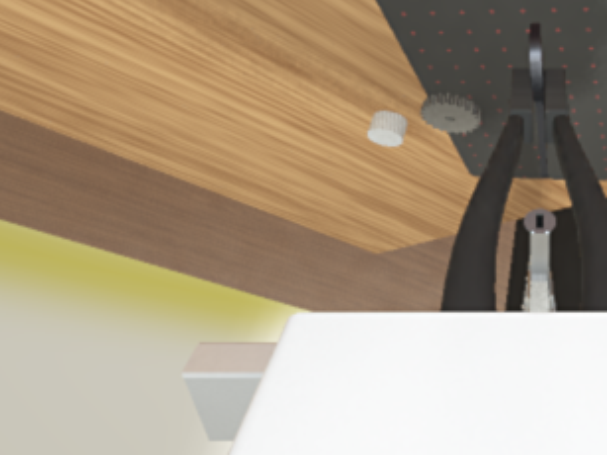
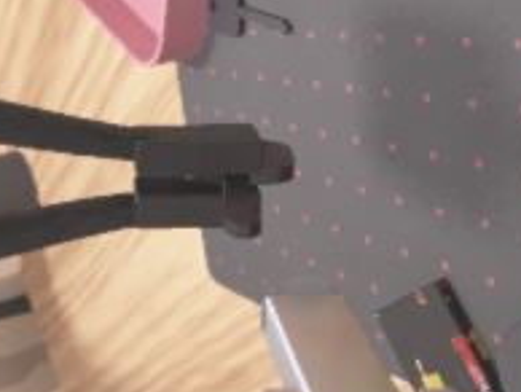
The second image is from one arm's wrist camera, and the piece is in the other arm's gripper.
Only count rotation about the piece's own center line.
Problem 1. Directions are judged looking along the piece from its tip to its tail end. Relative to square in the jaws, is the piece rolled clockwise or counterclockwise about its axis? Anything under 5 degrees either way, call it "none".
none

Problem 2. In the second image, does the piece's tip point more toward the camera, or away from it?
toward
